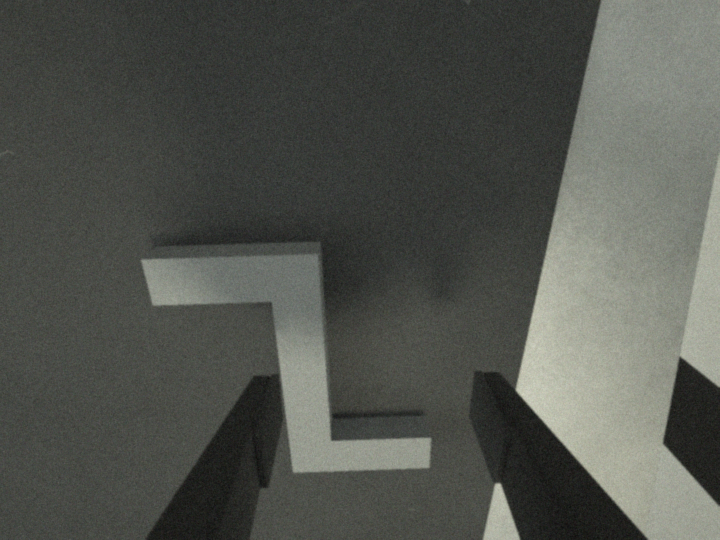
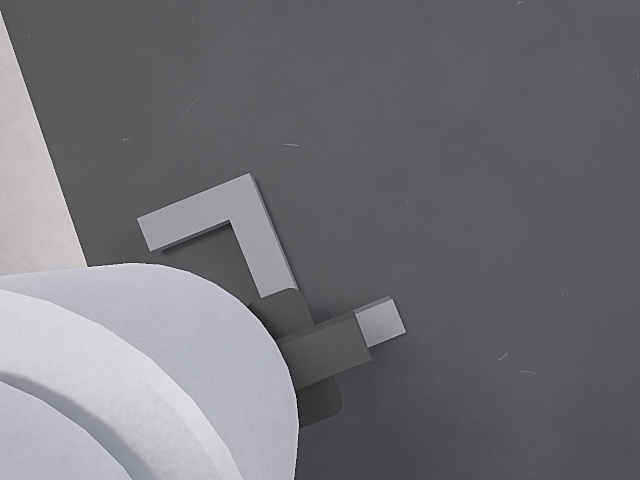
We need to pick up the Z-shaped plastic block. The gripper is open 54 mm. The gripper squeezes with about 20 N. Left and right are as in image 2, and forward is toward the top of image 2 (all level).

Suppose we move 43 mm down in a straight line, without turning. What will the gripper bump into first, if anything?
The Z-shaped plastic block
